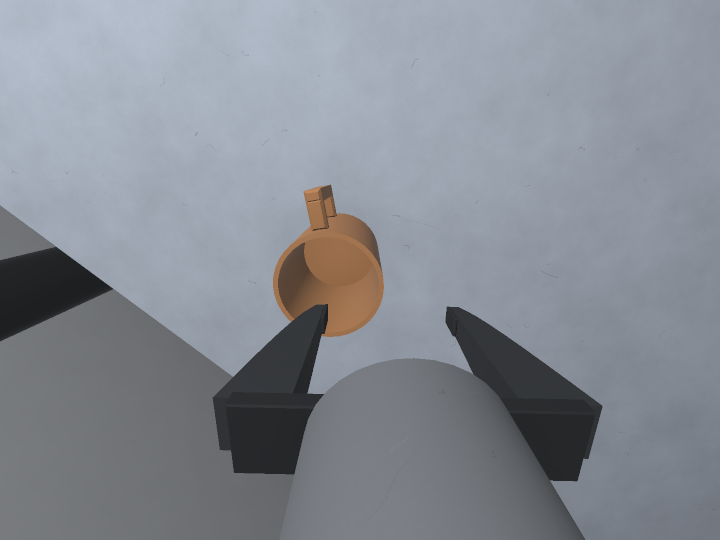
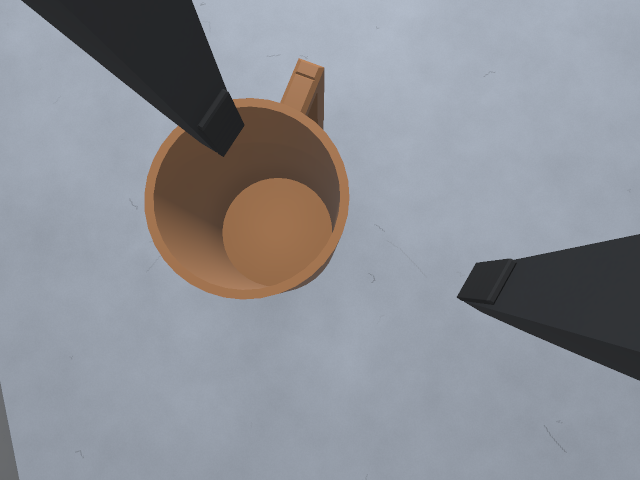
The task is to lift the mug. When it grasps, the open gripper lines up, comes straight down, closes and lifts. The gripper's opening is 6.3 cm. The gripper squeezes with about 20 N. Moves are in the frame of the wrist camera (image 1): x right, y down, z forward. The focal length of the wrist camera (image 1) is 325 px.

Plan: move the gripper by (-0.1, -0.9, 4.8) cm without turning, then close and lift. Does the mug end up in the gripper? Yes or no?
No

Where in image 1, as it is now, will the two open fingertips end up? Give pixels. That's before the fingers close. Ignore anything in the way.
(333, 289) and (425, 290)
